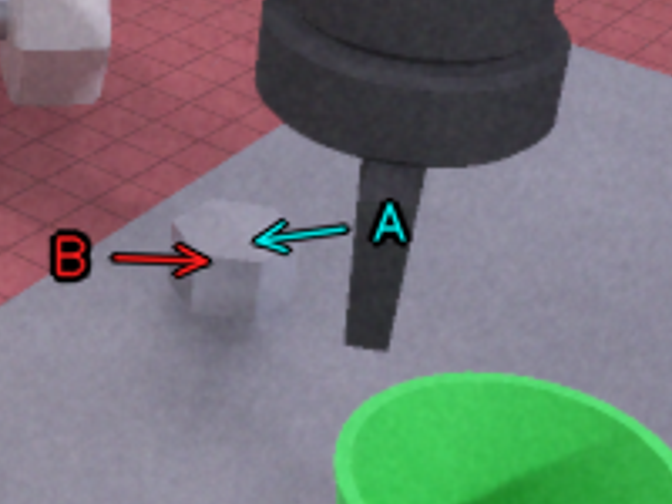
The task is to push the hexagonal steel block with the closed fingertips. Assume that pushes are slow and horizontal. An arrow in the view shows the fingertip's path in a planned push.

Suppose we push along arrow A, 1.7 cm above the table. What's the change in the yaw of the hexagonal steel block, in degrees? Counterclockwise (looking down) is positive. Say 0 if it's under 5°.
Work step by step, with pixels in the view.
The push goes from [344, 229] to [258, 240].
In the view, it goes mostly left.
The center of mass is at [232, 259]. Projected to the push's height, it's at [234, 244].
The push's line passes through the center of mass.
Pushing left, through the center of mass, slides it with almost no turn.
Answer: 0
